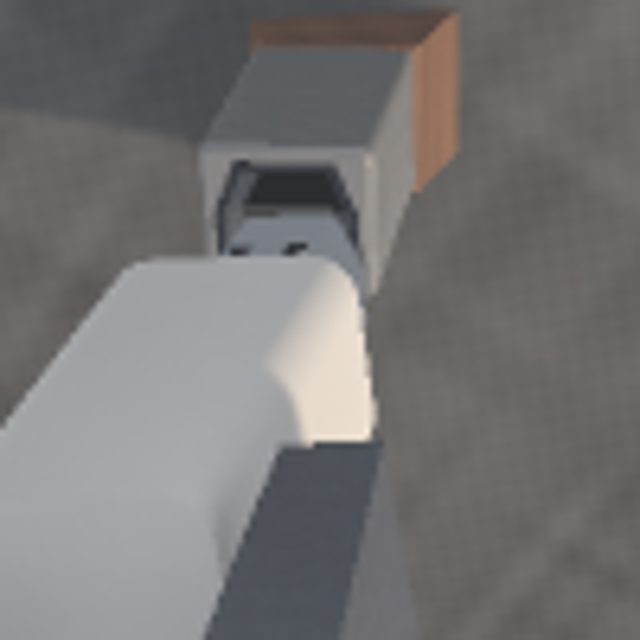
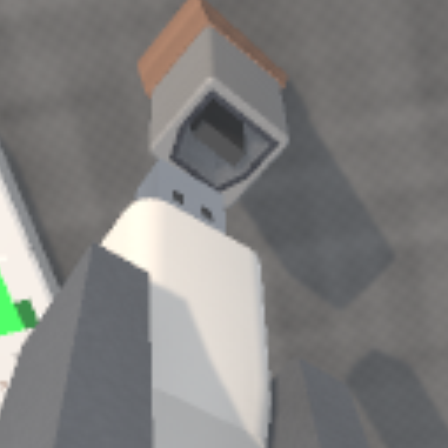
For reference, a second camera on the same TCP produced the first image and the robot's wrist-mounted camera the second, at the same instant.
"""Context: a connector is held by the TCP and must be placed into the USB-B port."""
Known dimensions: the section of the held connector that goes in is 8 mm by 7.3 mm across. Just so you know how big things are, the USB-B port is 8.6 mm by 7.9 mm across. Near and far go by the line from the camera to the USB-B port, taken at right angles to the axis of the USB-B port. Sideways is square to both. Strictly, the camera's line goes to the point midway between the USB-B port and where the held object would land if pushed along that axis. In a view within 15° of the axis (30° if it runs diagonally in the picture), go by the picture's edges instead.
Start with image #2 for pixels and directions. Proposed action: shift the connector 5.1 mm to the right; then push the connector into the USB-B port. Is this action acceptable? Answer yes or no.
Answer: No. Swing the connector's back end 6° nearer to the camera, pivoting on its leading end. Turn it 6° clockwise, as seen from its back end. Then make that move, and push it straight in.
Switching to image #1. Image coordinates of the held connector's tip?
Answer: (299, 268)
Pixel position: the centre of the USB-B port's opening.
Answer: (286, 224)
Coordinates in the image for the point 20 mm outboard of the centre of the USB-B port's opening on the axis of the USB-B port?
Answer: (220, 379)
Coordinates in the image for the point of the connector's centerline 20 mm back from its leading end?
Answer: (204, 420)
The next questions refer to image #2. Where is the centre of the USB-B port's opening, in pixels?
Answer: (219, 146)
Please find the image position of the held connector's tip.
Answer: (173, 200)
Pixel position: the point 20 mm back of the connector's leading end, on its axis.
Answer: (171, 318)
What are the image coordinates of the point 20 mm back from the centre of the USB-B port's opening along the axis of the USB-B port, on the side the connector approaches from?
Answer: (223, 230)
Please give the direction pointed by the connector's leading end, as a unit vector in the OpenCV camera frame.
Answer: [0.00, -0.69, 0.72]
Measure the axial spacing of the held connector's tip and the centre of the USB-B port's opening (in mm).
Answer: 12.5
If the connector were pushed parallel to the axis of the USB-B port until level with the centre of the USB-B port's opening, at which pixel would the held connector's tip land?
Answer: (174, 151)
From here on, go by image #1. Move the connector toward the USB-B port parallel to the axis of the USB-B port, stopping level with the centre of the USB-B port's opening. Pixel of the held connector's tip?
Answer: (336, 178)
